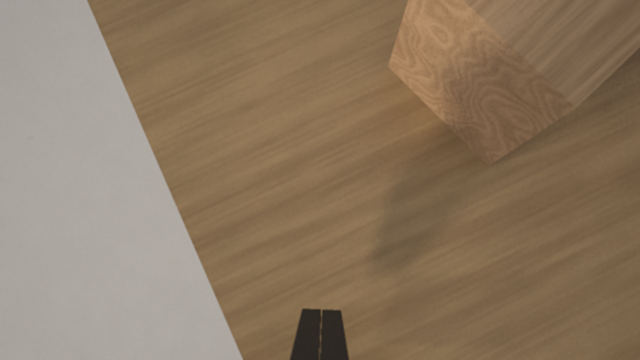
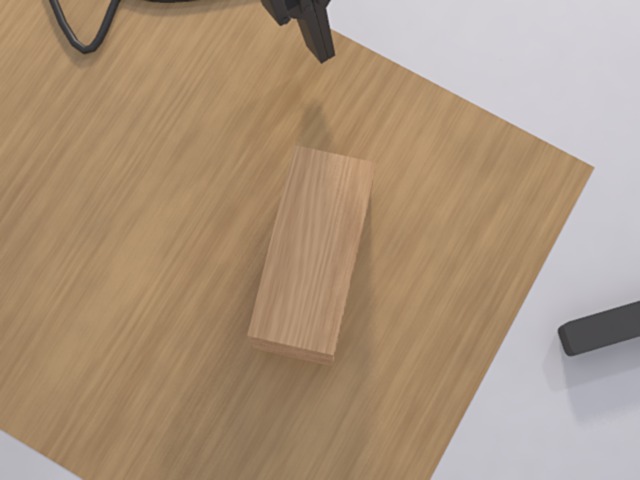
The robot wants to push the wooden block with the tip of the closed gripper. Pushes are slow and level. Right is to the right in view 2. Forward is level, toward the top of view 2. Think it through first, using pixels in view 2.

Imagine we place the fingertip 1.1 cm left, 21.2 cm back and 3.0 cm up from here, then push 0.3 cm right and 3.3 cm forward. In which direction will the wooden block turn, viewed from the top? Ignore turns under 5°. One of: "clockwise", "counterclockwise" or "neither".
Center of mass: [313, 258]
Path: [301, 383] to [306, 324]
The line of the push goes through the center of mass.
That leaves almost no lever to turn it.
Answer: neither
